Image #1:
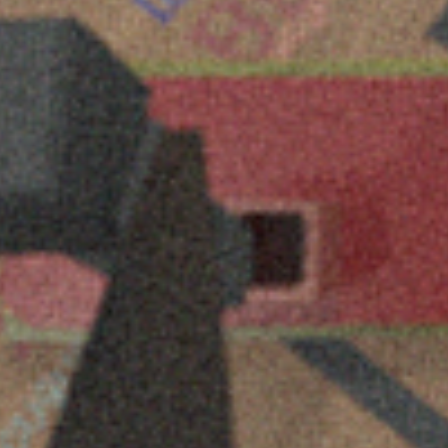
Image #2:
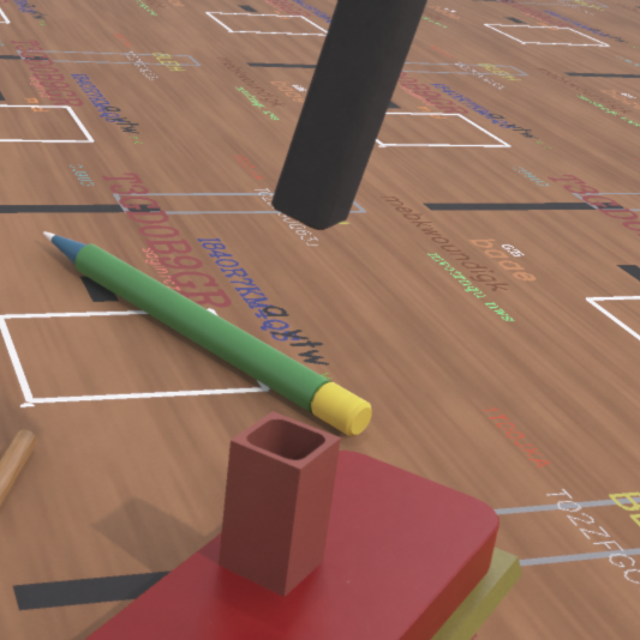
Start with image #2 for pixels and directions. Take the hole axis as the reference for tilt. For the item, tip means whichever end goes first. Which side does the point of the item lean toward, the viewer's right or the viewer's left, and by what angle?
The viewer's left, 12°

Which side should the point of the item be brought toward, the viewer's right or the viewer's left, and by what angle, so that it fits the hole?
The viewer's right, 12°

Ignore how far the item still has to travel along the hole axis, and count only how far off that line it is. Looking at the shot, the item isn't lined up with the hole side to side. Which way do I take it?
Right

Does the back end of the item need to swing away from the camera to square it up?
Yes

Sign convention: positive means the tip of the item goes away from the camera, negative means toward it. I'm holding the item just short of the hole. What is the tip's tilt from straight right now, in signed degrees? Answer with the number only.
3

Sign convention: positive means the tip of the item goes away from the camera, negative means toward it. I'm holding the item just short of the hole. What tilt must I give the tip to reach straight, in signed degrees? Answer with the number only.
-3
